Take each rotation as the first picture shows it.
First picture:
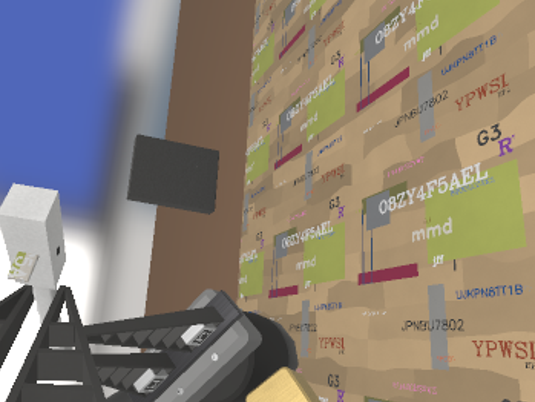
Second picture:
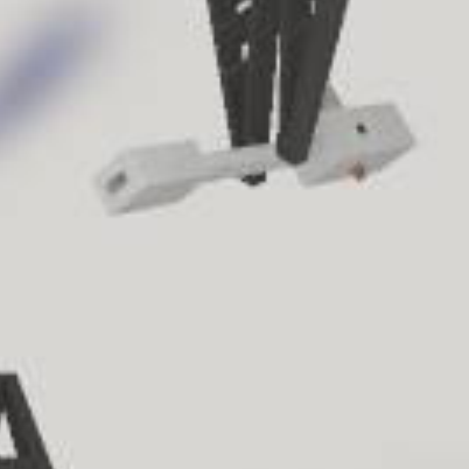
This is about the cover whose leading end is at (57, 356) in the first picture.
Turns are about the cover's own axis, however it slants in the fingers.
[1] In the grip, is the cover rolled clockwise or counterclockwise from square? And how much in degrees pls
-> Clockwise, 9°
